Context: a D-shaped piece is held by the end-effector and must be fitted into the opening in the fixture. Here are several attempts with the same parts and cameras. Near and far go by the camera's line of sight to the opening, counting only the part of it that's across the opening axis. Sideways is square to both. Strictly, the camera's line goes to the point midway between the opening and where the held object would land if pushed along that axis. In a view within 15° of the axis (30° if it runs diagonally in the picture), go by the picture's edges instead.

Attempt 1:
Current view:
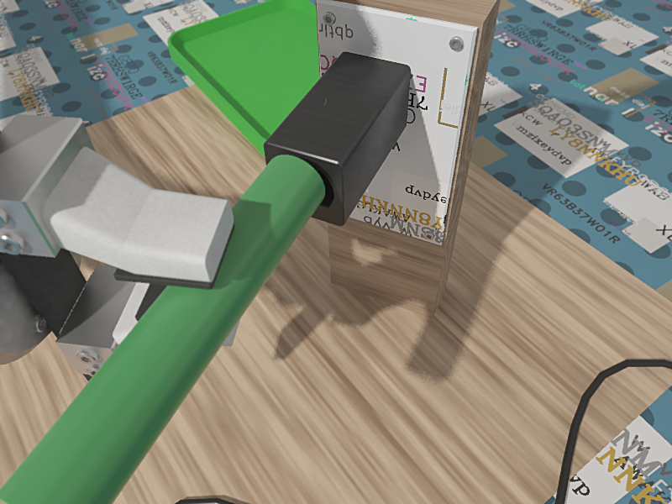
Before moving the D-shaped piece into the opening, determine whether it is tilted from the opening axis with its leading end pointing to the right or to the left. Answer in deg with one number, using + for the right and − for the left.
0

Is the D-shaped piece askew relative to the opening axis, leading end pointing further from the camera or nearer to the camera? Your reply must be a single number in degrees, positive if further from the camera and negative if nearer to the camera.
0

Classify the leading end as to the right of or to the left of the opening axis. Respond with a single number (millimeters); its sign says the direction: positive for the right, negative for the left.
-3
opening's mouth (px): [304, 186]
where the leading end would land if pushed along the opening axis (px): [303, 172]
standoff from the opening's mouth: 5 mm

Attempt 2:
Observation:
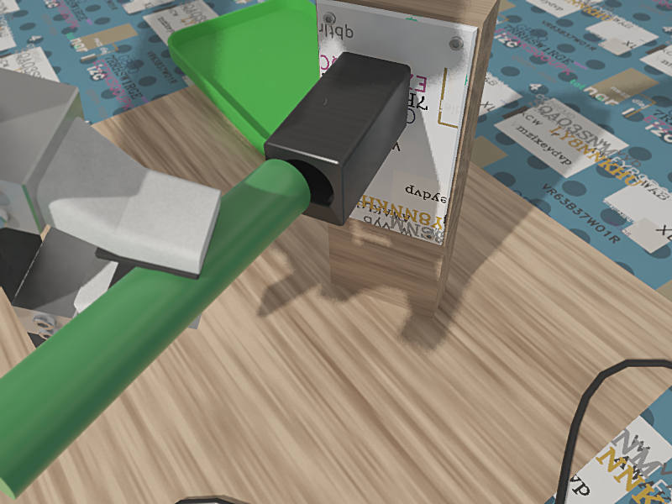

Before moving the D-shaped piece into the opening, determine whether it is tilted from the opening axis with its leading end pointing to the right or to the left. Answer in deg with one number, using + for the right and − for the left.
7

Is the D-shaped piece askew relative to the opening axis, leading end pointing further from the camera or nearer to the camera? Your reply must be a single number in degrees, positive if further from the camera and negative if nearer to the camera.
5

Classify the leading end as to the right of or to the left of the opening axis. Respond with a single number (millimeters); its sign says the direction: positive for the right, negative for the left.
-5
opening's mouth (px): [304, 186]
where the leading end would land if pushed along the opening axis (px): [288, 180]
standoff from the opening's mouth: 3 mm

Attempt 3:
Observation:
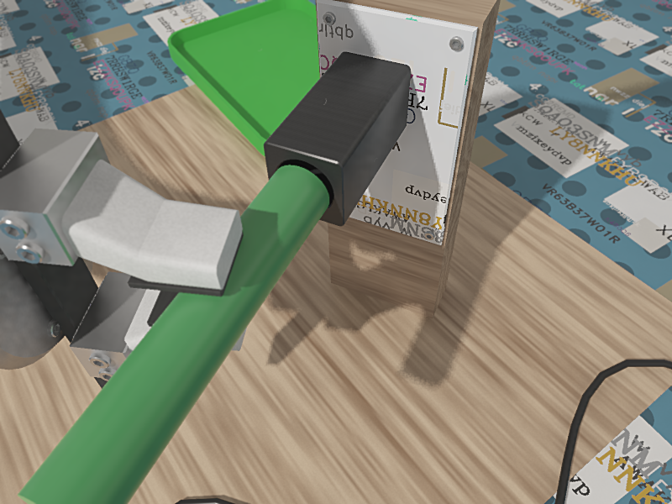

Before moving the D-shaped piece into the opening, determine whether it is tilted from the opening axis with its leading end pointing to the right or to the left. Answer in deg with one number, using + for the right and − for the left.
0

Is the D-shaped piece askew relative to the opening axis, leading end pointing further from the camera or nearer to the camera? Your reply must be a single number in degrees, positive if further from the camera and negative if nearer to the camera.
0

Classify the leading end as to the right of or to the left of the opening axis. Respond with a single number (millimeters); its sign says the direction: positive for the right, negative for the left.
0
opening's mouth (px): [304, 186]
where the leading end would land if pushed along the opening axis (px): [304, 186]
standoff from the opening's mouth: 2 mm

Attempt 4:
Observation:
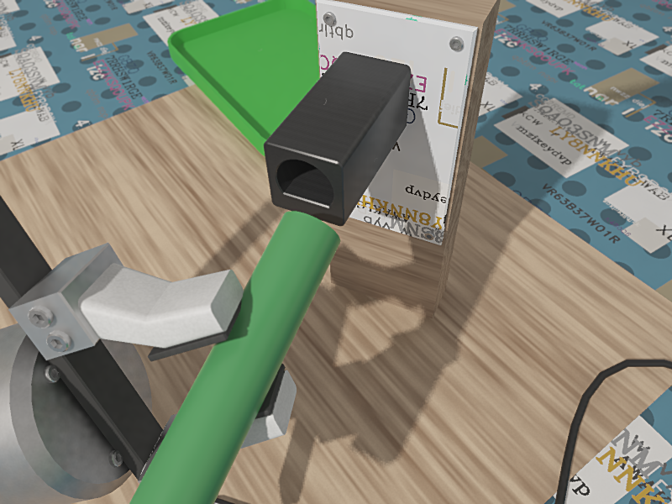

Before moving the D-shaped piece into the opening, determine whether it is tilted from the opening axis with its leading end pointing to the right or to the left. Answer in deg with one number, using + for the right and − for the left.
-7

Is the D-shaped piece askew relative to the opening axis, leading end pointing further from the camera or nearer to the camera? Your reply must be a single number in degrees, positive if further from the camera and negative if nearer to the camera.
-15

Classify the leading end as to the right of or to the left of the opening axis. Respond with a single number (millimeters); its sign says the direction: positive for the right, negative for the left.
9
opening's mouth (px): [304, 186]
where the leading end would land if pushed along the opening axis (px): [325, 209]
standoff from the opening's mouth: 10 mm

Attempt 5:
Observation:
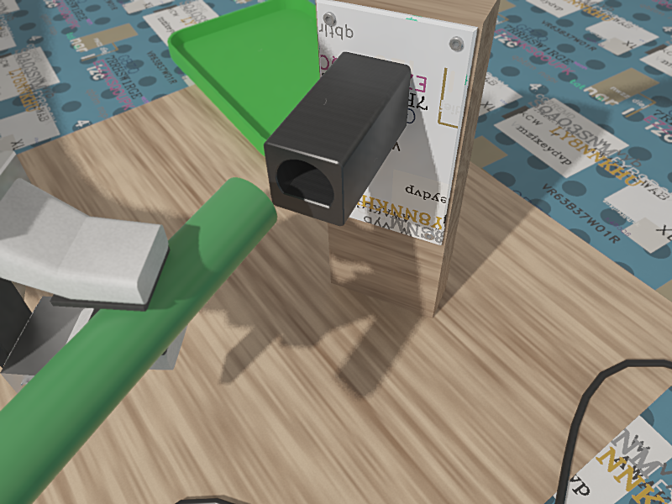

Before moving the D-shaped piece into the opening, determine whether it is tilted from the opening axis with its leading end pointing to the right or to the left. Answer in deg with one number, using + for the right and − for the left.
4

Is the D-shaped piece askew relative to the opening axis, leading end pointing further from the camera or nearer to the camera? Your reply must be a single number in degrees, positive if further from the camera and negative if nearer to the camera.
-6

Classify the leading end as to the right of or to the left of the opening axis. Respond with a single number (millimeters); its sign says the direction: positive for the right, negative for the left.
-10
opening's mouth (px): [304, 186]
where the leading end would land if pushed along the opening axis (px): [272, 176]
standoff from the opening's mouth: 13 mm

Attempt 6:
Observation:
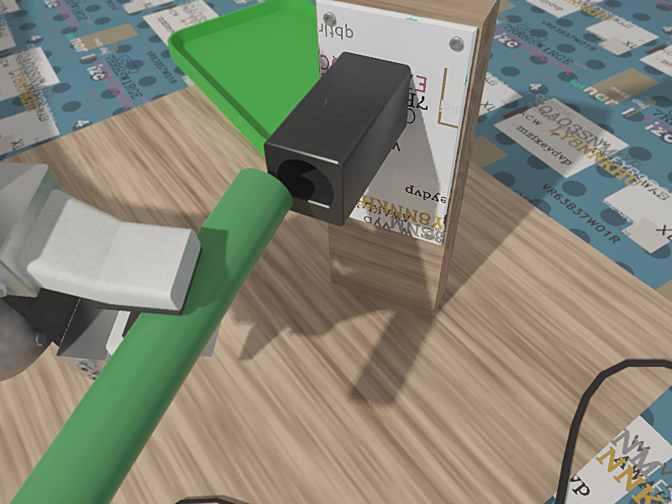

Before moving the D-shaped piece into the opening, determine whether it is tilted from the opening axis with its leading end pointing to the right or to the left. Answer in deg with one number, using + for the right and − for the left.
-4

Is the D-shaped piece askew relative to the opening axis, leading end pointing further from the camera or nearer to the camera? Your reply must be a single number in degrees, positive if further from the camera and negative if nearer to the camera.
-7

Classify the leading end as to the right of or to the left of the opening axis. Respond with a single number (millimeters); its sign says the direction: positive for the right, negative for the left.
-9
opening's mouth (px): [304, 186]
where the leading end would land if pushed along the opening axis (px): [274, 178]
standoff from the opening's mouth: 6 mm

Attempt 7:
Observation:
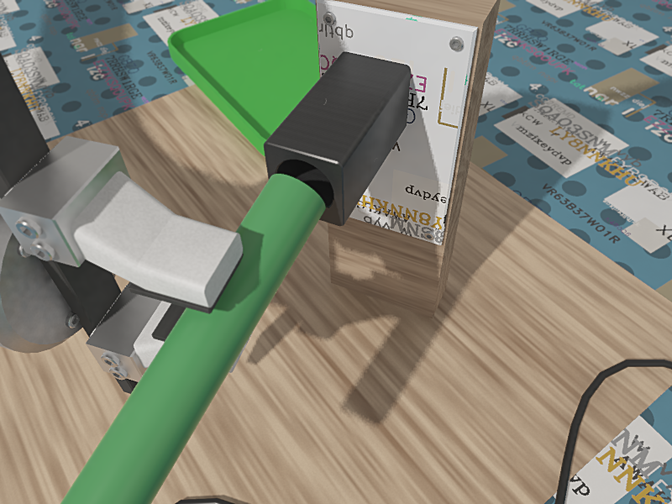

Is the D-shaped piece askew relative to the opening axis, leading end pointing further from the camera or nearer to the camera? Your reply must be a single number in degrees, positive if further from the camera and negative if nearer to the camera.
-16

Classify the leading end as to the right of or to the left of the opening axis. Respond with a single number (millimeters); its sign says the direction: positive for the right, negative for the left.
0
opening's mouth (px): [304, 186]
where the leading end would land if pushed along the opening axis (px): [303, 185]
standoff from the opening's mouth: 4 mm

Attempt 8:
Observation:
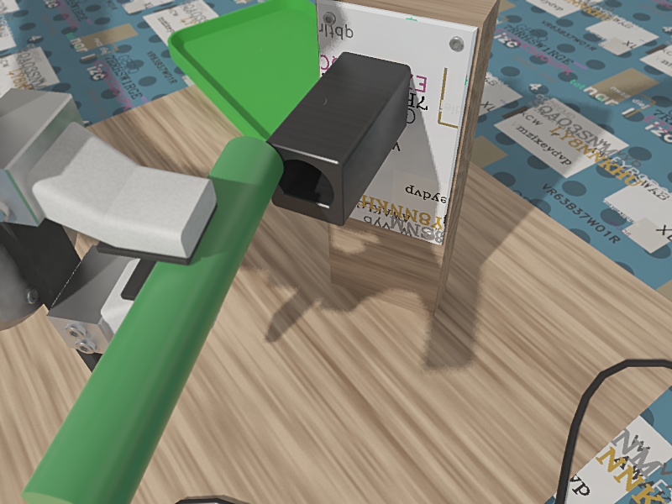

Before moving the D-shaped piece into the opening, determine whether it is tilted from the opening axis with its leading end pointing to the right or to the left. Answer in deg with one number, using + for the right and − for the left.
-9

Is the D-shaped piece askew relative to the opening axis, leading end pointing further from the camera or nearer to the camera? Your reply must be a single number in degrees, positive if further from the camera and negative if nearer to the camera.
7

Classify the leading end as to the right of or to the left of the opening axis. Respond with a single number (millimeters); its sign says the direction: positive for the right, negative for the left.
-17
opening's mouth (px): [304, 186]
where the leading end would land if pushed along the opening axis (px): [257, 156]
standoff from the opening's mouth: 3 mm
